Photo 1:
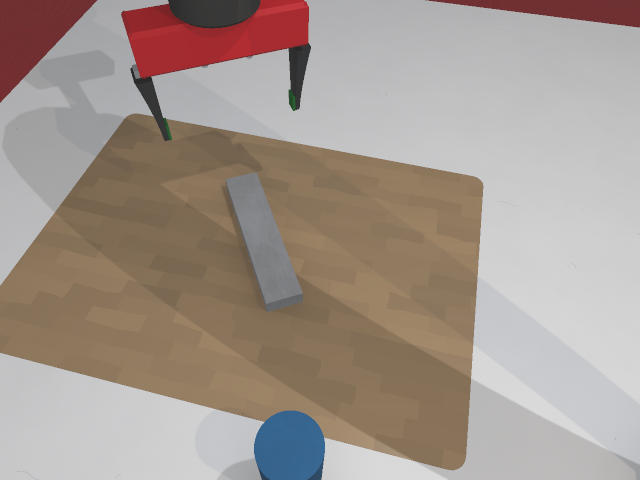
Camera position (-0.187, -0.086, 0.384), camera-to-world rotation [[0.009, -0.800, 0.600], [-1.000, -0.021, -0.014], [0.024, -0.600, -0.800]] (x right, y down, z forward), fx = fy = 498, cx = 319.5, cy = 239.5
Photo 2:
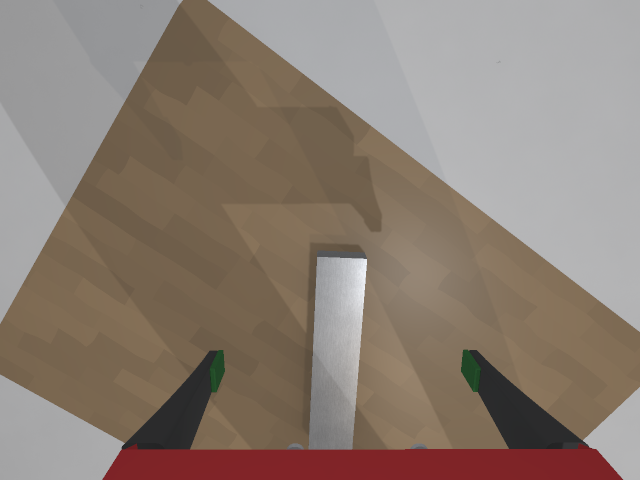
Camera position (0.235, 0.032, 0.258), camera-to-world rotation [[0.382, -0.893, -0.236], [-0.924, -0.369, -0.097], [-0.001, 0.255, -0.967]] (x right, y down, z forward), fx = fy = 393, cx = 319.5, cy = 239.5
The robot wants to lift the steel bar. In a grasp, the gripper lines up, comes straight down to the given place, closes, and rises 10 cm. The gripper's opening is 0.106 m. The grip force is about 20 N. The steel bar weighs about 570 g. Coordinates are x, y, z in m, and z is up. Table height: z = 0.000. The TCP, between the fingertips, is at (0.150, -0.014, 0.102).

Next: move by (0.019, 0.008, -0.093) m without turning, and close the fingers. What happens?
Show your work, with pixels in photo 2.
Open fingertips: (254, 255) and (414, 254)
Their height above the table: 0.009 m
Way in: clear.
The fingers overlap it by 0.006 m from their tips.
Width at the pads: 0.032 m
Once gripped, the pads press on it head-on.
Weight: about 570 g
Center of mass: (335, 356), 0.075 m horizontally from the middle of where it's gripped
That's more twist than the pads can resist.
Answer: It swings in the fingers, since they grip too far from its center of mass.
